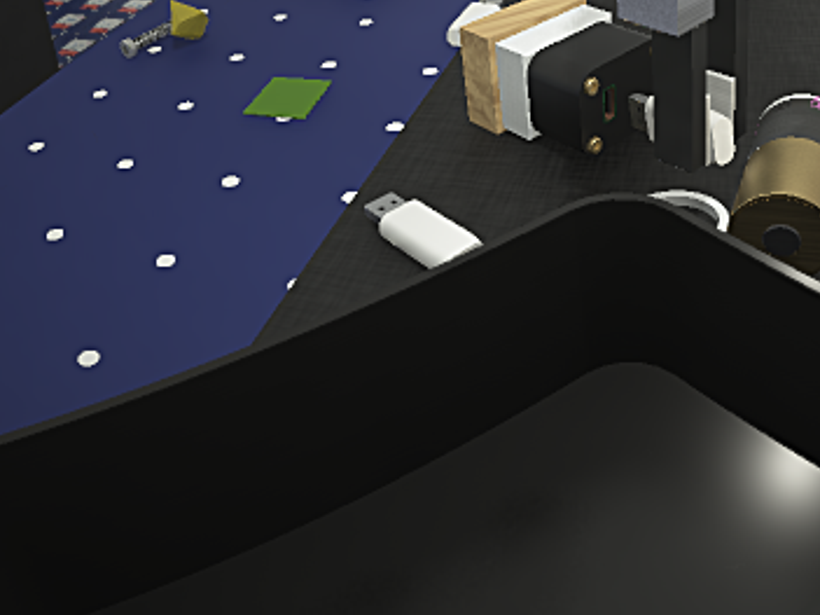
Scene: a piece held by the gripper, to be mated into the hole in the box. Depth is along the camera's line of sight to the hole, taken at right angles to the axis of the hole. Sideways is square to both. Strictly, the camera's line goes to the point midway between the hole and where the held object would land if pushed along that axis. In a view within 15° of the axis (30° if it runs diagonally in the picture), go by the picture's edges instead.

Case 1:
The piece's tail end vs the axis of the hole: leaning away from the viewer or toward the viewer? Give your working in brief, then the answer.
Leading end at (634, 110)
30 mm back along its center line: (691, 130)
If it were straight, that would be at (703, 135)
The difference has a component of 10.5 px toward the viewer
At about 1.51 px/mm, that's 10.5 / 1.51 = 7.0 mm
Its tail end leans asin(7.0 / 30) = 13° that way, so its leading end points away from the viewer
So: toward

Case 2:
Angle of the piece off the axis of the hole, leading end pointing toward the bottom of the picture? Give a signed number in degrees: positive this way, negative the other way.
+1

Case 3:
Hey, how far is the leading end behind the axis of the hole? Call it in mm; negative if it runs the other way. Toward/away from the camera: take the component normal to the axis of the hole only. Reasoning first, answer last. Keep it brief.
Leading end at (634, 110), hole at (609, 103)
Gap along the axis ≈ 10.7 mm
Pushed straight in, it lands at (612, 101)
Its miss has a component of 1.3 px away from the viewer
Scale that way ≈ 1.63 px/mm
Offset = 1.3 / 1.63 = 0.8 mm
So: +0.8
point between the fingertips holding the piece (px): (701, 149)
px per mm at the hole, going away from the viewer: 1.6
